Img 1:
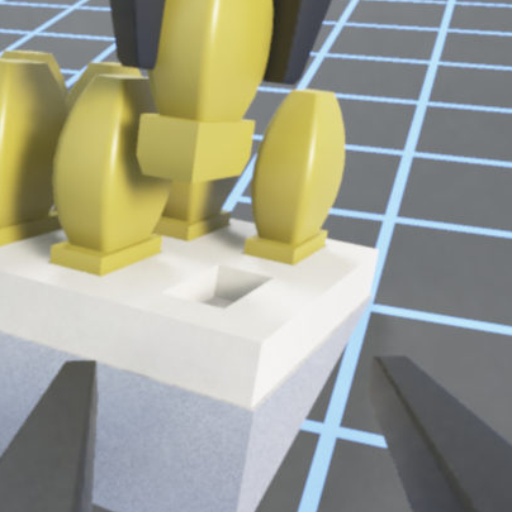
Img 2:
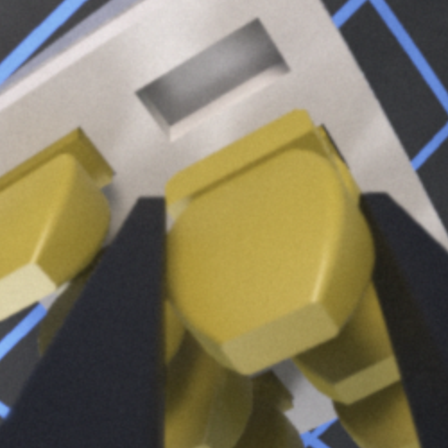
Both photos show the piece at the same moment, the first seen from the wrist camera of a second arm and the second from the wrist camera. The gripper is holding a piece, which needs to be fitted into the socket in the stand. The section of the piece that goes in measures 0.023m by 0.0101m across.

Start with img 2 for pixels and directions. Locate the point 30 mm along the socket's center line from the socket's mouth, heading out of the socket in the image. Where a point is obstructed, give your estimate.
(227, 165)

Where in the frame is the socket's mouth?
(212, 81)

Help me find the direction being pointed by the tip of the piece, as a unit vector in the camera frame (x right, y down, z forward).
[0.00, -0.48, 0.88]

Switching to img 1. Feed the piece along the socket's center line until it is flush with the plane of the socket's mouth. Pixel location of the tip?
(180, 275)

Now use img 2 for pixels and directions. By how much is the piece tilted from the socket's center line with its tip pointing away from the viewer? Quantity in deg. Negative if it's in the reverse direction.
-1

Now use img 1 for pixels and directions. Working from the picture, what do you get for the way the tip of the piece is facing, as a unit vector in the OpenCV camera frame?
[-0.11, 0.95, 0.30]

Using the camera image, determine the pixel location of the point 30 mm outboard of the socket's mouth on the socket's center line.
(247, 106)

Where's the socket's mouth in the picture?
(221, 284)

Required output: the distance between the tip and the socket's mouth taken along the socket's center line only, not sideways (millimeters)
17.8 mm

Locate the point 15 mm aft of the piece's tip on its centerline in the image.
(205, 82)

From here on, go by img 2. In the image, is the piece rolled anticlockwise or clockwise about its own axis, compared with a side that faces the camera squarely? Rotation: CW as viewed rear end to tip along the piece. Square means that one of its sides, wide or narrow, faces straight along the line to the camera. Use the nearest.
Anticlockwise

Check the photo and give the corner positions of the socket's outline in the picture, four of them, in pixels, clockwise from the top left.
(134, 92), (258, 16), (291, 71), (170, 142)

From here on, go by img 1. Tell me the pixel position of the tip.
(193, 174)

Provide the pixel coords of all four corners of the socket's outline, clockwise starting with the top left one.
(161, 292), (218, 264), (274, 277), (224, 309)

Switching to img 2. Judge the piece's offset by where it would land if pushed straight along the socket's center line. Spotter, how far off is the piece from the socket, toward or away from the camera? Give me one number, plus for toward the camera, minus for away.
-6.9 mm

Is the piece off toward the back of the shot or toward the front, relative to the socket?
Toward the back

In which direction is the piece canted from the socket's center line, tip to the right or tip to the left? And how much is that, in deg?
Right, 1 deg

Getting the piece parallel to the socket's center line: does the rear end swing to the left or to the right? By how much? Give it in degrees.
Right, 1 deg

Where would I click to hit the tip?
(249, 163)

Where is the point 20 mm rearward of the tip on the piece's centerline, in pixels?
(263, 241)

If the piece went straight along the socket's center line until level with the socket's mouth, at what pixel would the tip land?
(238, 115)

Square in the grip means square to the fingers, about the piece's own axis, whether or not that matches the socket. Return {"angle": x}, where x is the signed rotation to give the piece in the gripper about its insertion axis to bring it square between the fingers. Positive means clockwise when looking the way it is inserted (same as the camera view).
{"angle": 31}

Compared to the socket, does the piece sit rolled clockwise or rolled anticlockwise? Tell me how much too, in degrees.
Clockwise, 1 deg
